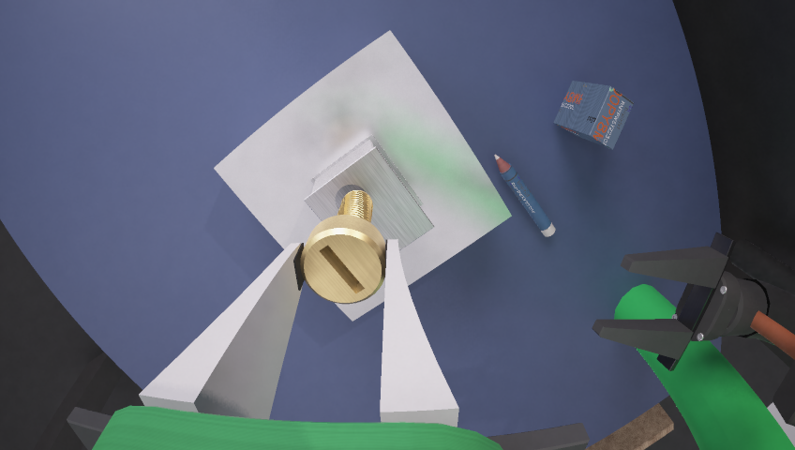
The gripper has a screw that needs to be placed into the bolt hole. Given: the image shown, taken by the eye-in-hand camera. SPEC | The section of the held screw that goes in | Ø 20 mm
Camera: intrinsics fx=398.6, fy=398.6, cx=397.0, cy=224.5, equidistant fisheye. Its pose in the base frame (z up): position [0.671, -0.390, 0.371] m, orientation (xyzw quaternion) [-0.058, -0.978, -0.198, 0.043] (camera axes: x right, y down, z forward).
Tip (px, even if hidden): (357, 204)
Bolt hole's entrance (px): (351, 200)
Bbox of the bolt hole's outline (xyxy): [335, 184, 367, 215]
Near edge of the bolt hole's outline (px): (351, 184)
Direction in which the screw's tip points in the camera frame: [-0.01, -0.38, 0.92]
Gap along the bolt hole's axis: 9.0 mm
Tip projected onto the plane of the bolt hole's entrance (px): (357, 199)

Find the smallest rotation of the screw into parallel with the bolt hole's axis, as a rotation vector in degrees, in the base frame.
[0, -5, 0]

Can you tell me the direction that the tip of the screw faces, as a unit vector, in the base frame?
[-0.09, 0.01, -1.00]

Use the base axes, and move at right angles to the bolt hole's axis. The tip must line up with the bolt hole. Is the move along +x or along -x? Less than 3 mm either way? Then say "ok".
+x

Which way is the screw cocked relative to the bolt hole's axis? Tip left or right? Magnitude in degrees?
Right, 5.3°

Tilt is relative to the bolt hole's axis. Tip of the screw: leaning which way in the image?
Right

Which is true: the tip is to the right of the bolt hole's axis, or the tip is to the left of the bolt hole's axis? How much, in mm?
Right, 3.8 mm
